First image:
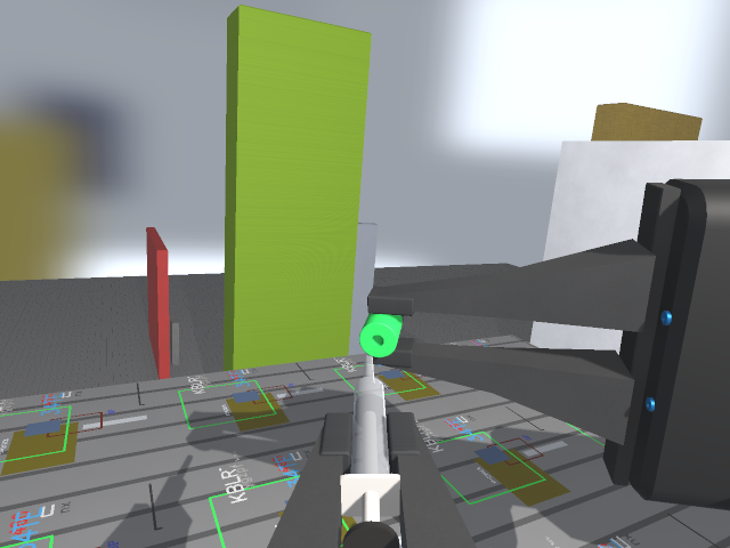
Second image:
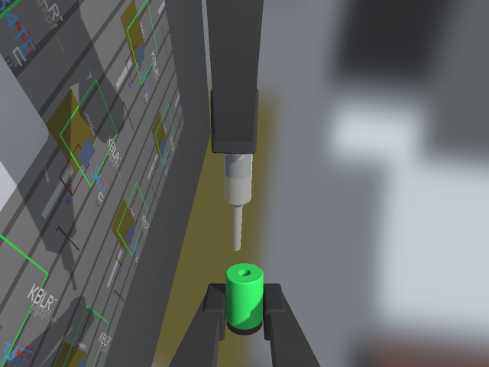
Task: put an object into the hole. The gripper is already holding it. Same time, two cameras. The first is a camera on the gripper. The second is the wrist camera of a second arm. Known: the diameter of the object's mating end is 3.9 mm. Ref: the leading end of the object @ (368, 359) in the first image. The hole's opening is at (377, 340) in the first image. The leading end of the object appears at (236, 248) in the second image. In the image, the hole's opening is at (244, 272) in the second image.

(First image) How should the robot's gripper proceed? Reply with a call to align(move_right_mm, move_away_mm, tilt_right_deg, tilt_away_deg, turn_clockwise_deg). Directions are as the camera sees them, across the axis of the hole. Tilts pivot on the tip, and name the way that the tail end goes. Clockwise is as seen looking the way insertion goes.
align(0.8, -3.6, -9, 5, 0)
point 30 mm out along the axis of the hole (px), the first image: (364, 378)
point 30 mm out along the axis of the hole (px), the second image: (244, 202)
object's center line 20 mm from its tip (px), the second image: (237, 205)
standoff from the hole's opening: 9.8 mm
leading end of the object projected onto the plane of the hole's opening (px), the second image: (236, 270)
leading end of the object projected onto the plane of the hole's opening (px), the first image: (373, 347)
